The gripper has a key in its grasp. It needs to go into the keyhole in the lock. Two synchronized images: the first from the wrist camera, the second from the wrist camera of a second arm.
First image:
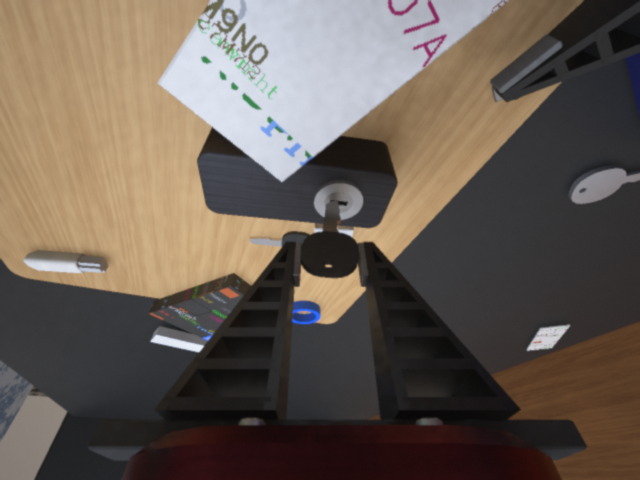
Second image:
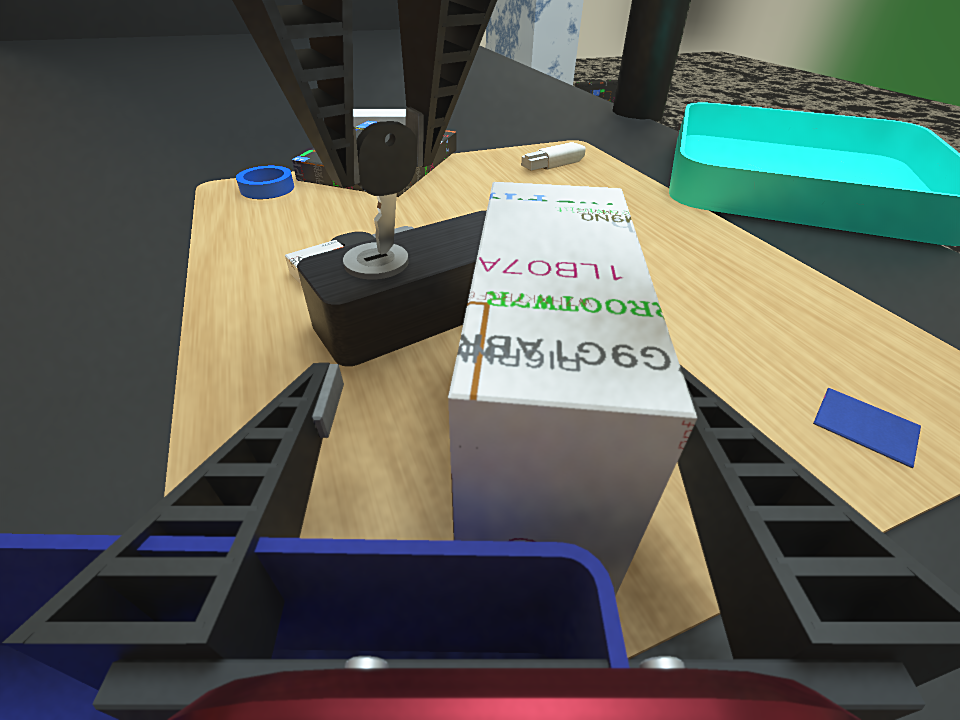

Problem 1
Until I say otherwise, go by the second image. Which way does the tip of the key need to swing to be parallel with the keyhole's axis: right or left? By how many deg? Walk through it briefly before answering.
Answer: Tip at x=382, y=252
30 mm back along its center line: x=385, y=173
If it were straight, that would be at x=372, y=172
The difference has a component of 13.3 px right
At about 3.0 px/mm, that's 13.3 / 3.0 = 4.4 mm
Its back end leans asin(4.4 / 30) = 8° that way, so its tip points left
Answer: Right, 8°

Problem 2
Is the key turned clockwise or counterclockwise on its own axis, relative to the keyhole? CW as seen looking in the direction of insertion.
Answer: Counterclockwise

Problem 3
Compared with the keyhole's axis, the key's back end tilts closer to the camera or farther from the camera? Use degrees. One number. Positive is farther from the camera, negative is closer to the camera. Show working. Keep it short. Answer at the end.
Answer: If it were straight, the key would be seen about 62° from end-on
It's seen about 60° from end-on
Its back end leans 62 - 60 = 2° closer to the camera, so its tip points farther from the camera
Answer: -2

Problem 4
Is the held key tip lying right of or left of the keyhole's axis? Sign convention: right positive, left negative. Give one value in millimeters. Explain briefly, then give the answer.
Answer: Tip at x=382, y=252, keyhole at x=375, y=257
Gap along the axis ≈ 2.0 mm
Pushed straight in, it lands at x=383, y=257
Its miss has a component of 7.1 px right
Scale that way ≈ 2.67 px/mm
Offset = 7.1 / 2.67 = 2.7 mm
Answer: 2.7
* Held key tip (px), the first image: x=334, y=202
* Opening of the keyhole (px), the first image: x=338, y=202
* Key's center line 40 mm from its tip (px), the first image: x=328, y=262
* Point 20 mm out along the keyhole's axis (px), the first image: x=340, y=232
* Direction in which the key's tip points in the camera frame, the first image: [0.10, -0.68, 0.73]
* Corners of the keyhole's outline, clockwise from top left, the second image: x=363, y=258, x=385, y=252, x=388, y=255, x=366, y=261
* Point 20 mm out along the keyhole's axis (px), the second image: x=368, y=206
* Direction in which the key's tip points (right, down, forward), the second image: [-0.17, 0.74, 0.65]
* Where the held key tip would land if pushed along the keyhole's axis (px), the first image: x=334, y=199

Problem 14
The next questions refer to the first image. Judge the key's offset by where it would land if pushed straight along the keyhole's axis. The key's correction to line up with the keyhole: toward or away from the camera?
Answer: Away

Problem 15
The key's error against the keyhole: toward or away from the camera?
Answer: Toward

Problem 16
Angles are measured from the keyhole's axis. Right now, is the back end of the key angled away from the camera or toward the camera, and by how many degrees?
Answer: Toward the camera, 7 degrees

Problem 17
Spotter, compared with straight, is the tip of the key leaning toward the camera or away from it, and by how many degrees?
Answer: Away from the camera, 7°
